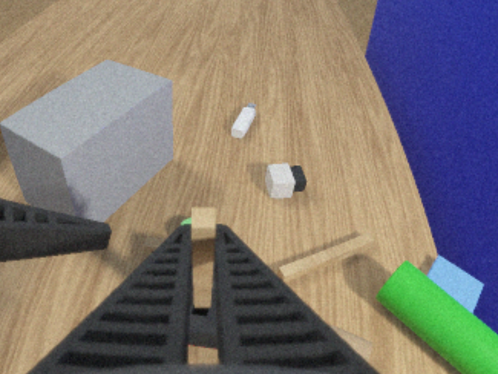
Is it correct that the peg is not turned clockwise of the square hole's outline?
Yes
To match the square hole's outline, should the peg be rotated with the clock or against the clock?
with
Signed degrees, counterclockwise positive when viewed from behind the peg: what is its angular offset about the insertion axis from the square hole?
+9.0
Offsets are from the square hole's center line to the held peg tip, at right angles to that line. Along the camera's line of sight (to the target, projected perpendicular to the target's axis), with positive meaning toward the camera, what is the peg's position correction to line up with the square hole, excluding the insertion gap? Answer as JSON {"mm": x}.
{"mm": 3.6}
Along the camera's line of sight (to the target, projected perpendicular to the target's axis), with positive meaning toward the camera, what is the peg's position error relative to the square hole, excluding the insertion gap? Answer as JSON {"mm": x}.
{"mm": -3.6}
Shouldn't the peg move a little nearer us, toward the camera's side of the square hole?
Yes
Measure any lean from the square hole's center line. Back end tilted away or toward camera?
away
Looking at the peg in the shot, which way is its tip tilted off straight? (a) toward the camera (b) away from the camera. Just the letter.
a
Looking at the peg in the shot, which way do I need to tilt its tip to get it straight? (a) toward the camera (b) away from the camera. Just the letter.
b
